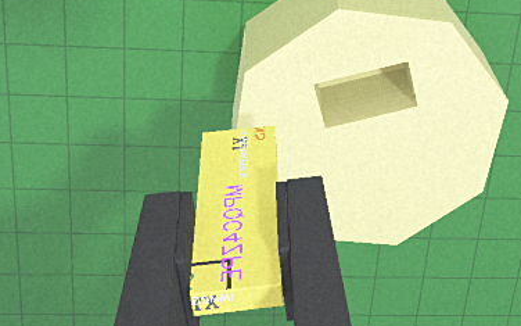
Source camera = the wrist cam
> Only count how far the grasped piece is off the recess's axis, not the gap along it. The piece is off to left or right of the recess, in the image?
Left
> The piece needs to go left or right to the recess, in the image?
Right
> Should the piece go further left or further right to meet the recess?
right
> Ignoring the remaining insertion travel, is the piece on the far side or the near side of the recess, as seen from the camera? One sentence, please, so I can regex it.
It is on the near side.
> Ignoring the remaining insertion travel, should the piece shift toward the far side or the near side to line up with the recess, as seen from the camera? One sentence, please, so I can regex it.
It should shift toward the far side.
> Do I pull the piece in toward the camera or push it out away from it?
Push it out away from the camera, 3.4 mm.
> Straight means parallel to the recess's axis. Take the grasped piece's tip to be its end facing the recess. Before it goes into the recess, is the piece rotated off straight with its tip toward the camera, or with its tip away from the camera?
It's rotated with its tip toward the camera.
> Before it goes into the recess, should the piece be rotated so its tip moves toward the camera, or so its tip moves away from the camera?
It should be rotated so its tip moves away from the camera.
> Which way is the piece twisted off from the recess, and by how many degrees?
Clockwise, 8.7°
